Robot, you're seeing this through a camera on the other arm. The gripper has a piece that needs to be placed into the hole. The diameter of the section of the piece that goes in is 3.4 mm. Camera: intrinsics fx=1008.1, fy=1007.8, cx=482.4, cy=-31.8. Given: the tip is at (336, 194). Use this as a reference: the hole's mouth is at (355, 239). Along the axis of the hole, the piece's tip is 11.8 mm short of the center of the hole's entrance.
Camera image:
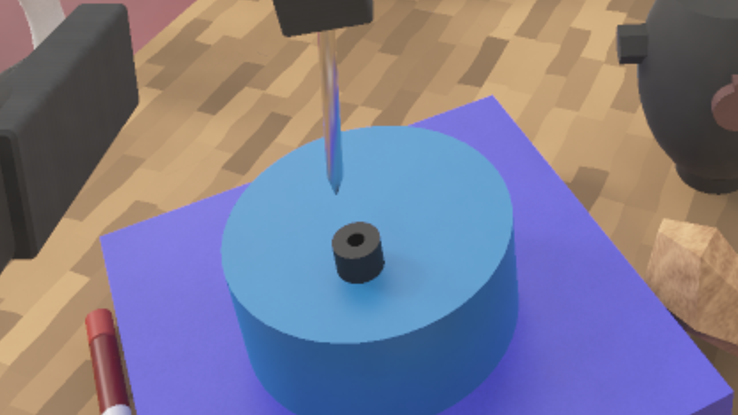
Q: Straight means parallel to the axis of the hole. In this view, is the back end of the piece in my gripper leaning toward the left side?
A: No
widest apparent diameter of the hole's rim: 18 px
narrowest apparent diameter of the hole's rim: 13 px
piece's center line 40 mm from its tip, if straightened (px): (305, 38)
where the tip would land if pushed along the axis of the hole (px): (344, 234)
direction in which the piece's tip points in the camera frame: [-0.03, 0.85, 0.52]

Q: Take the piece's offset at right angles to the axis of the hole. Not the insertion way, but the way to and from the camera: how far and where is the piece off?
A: 2 mm too far from the camera

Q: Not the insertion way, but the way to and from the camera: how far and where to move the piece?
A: 2 mm closer to the camera
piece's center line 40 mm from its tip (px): (326, 37)
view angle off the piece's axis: 46.0 degrees
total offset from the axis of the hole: 3 mm
